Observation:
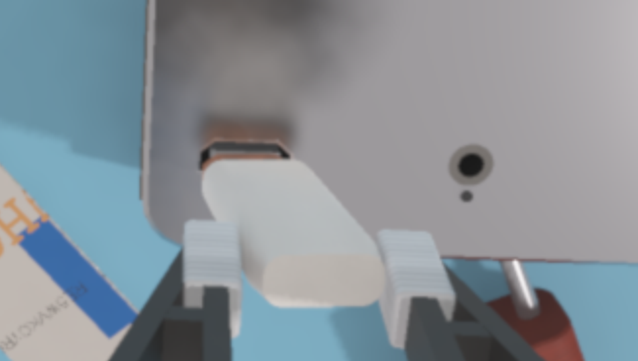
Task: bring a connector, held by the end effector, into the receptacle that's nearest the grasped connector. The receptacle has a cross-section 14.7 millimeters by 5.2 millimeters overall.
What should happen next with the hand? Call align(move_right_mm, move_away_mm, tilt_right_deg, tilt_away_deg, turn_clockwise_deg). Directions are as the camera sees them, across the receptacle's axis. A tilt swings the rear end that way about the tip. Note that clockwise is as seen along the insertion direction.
align(0.3, -1.0, -8, 3, 0)
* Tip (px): [245, 166]
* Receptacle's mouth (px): [245, 157]
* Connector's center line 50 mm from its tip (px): [323, 279]
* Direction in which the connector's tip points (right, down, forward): [-0.09, -0.29, 0.95]
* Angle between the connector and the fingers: 11°
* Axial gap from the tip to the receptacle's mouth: 1.8 mm
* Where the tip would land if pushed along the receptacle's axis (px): [244, 162]
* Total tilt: 8°
